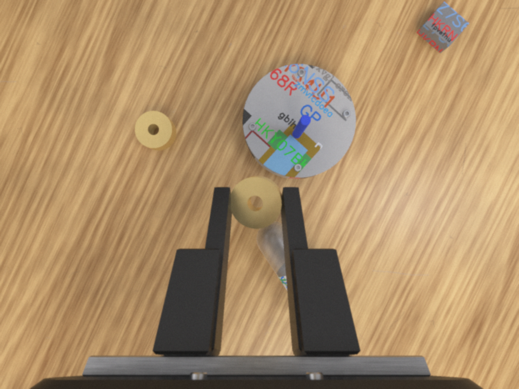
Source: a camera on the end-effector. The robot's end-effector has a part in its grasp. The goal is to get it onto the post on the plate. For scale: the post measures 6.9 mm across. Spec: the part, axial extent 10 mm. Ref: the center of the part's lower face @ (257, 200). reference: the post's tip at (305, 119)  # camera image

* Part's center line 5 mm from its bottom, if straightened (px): (257, 200)
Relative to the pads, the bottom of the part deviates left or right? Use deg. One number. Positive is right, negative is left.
10.1
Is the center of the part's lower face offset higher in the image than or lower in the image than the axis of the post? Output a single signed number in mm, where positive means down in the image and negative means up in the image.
52.2
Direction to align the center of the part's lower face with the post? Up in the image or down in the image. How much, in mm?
52.2 mm up
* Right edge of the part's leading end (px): (282, 201)
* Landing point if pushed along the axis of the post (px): (257, 200)
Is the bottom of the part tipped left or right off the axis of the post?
Right
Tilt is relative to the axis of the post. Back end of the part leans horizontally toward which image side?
Left
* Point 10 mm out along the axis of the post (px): (309, 114)
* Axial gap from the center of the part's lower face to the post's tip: 6.7 mm
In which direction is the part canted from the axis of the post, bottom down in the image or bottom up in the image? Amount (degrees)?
9.6° up
